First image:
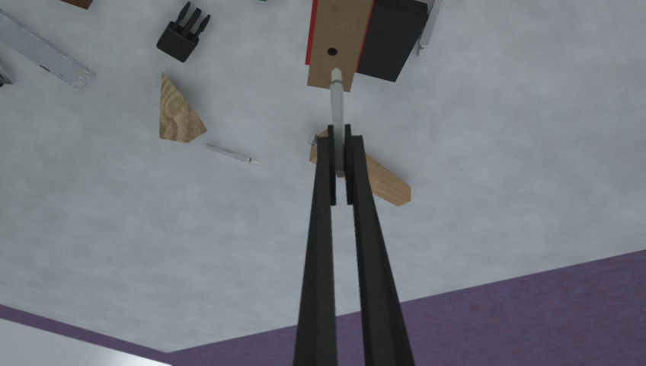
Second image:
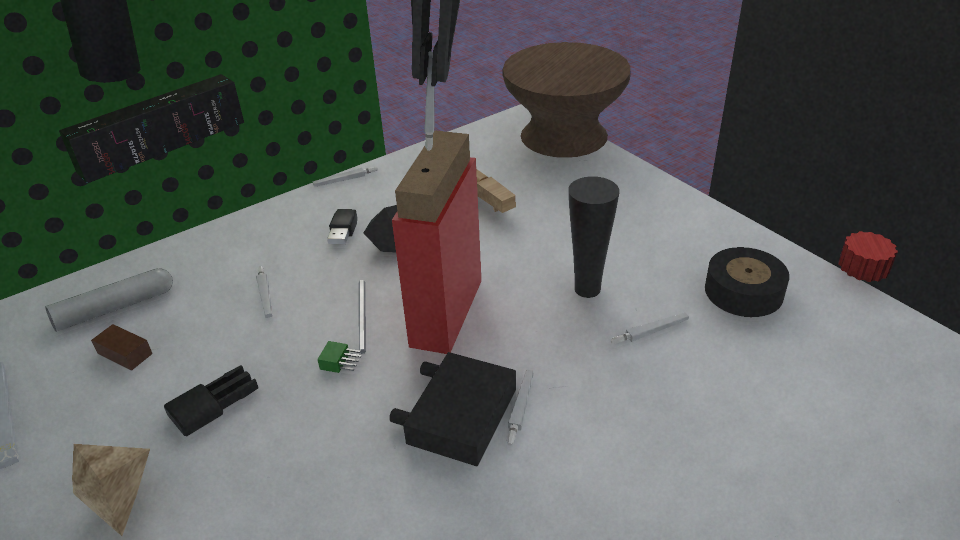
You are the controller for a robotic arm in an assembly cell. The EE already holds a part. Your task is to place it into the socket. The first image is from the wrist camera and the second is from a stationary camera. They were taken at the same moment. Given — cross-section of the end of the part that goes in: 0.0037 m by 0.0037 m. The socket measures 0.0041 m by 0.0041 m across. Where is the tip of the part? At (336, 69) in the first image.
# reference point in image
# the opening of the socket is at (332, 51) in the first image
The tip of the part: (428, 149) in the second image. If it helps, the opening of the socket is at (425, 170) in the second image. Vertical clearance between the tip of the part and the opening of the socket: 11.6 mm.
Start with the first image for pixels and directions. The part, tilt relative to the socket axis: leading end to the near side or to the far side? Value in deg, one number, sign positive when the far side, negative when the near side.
1
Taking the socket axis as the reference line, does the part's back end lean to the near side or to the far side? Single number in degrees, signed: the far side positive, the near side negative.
-1
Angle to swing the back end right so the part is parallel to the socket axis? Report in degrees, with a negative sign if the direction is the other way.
-6
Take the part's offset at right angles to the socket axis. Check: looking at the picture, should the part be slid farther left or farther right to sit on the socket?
Farther left
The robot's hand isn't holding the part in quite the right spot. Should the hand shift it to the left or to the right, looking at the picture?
It should shift it to the left.
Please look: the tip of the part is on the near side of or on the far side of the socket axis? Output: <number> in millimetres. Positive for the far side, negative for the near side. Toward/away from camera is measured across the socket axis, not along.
-1
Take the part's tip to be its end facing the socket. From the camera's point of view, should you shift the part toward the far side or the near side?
The far side
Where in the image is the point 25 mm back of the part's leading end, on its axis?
(338, 117)
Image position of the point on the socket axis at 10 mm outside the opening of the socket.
(330, 68)
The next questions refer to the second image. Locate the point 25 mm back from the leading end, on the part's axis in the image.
(430, 103)
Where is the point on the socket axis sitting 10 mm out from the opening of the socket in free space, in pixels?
(423, 153)
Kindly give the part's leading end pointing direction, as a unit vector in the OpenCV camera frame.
[-0.07, 0.77, 0.63]
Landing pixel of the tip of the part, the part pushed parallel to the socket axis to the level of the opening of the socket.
(430, 169)
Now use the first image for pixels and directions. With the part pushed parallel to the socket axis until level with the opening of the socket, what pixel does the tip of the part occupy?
(338, 50)
